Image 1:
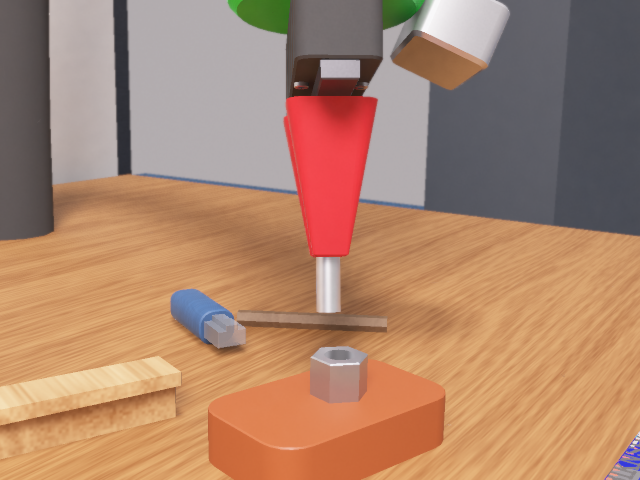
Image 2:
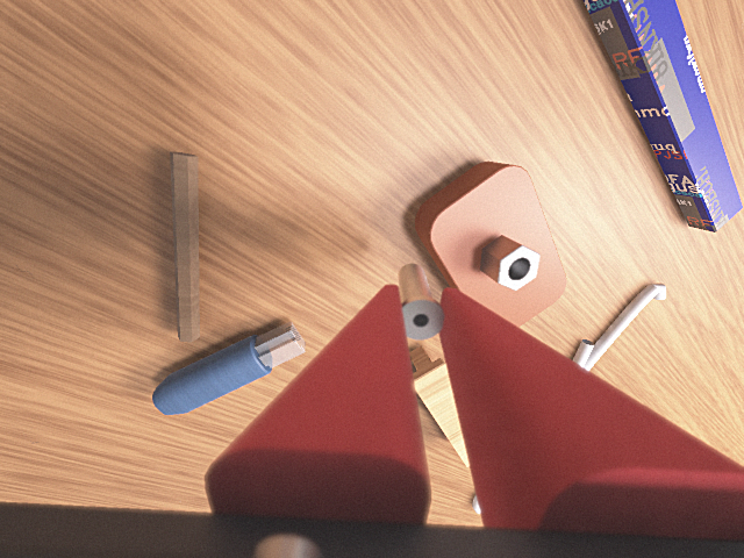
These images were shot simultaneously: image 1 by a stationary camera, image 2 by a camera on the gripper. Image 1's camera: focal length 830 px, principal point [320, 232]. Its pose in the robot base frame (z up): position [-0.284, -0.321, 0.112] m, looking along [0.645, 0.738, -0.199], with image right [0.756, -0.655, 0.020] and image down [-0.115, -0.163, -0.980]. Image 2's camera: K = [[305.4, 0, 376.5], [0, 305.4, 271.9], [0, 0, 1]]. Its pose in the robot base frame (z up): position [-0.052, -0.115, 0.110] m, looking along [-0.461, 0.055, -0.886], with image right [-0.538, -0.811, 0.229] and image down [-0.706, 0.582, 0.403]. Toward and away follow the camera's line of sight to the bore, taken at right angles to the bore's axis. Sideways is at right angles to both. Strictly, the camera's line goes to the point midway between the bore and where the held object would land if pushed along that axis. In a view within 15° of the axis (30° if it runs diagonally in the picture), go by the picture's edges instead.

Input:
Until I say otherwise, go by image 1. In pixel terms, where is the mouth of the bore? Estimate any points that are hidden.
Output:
[339, 354]
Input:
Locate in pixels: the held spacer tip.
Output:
[328, 311]
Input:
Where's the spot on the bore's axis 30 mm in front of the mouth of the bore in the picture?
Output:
[342, 256]
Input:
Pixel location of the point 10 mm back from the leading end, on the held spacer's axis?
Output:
[328, 282]
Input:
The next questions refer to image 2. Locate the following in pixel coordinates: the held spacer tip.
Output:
[411, 275]
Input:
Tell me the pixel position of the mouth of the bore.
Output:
[519, 269]
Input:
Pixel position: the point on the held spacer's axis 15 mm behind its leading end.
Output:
[416, 299]
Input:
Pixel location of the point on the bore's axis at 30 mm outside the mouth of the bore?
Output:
[594, 315]
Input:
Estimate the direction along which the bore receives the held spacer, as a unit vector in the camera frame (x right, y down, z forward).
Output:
[-0.23, -0.40, 0.89]
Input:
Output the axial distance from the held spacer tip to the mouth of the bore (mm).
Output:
1.2
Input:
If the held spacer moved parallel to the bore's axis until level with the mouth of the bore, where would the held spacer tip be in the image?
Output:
[410, 274]
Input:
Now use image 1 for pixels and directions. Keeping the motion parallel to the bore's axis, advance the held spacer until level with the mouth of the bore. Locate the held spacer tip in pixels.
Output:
[328, 315]
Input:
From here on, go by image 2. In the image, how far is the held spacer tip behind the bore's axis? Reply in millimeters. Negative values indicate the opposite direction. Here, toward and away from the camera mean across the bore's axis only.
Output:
-31.9
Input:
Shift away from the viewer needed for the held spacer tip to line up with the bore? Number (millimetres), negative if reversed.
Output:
+31.9
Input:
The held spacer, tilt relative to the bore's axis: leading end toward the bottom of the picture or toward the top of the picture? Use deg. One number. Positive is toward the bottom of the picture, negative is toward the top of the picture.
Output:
-9
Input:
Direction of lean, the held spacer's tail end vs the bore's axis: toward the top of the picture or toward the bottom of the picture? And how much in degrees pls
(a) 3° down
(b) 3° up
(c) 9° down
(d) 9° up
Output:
c
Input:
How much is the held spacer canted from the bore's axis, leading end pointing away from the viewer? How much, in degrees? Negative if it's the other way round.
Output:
+11
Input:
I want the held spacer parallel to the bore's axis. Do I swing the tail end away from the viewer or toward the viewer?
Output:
away
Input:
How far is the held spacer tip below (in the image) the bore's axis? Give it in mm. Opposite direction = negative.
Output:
+23.5
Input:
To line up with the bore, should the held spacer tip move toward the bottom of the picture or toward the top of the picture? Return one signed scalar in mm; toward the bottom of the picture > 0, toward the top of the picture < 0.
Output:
-23.5
